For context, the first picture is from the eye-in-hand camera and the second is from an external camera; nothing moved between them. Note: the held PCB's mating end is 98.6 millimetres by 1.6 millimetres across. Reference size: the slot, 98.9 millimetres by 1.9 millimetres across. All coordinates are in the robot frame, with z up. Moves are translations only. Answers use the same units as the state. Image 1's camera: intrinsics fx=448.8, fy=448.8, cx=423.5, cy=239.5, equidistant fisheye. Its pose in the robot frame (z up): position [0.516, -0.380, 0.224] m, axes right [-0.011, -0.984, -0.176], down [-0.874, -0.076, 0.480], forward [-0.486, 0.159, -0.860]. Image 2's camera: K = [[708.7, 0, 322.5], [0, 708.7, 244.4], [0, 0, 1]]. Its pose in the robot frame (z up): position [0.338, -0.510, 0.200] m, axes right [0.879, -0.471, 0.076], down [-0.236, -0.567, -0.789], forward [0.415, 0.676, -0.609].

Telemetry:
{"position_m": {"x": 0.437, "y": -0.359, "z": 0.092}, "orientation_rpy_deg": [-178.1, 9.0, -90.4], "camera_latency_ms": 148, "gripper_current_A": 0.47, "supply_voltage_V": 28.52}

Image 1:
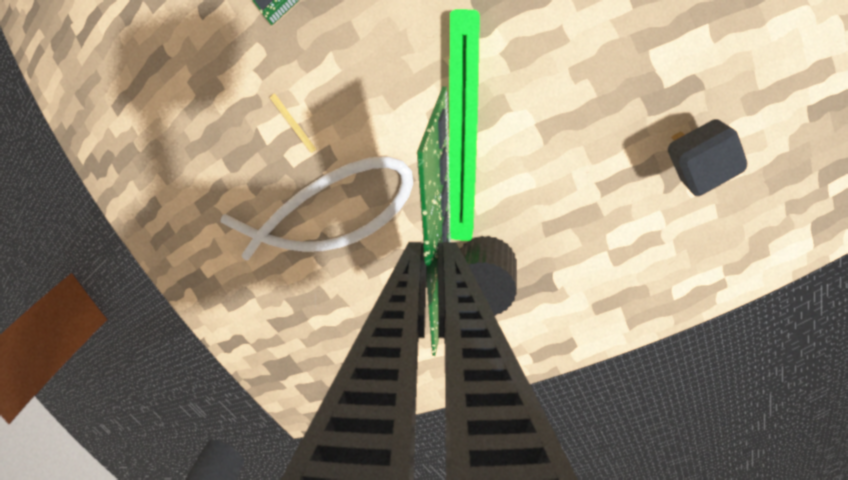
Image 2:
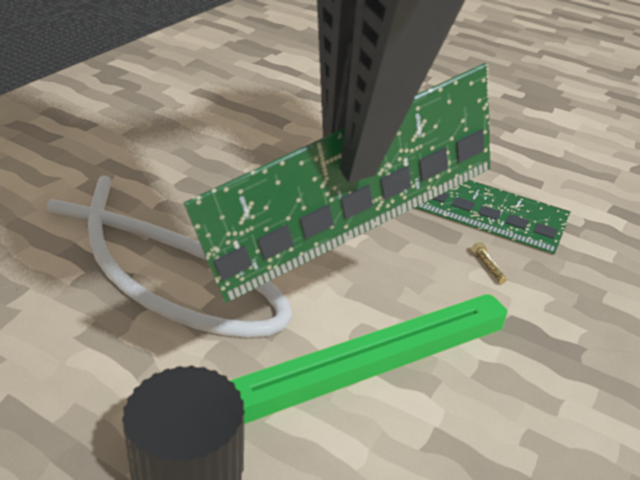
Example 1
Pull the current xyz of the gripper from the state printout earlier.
{"x": 0.437, "y": -0.359, "z": 0.092}
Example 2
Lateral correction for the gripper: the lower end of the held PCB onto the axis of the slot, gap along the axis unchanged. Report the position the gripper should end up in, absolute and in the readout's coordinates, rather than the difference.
{"x": 0.448, "y": -0.359, "z": 0.092}
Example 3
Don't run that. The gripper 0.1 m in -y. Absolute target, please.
{"x": 0.437, "y": -0.459, "z": 0.092}
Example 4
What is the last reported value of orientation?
[-178.1, 9.0, -90.4]
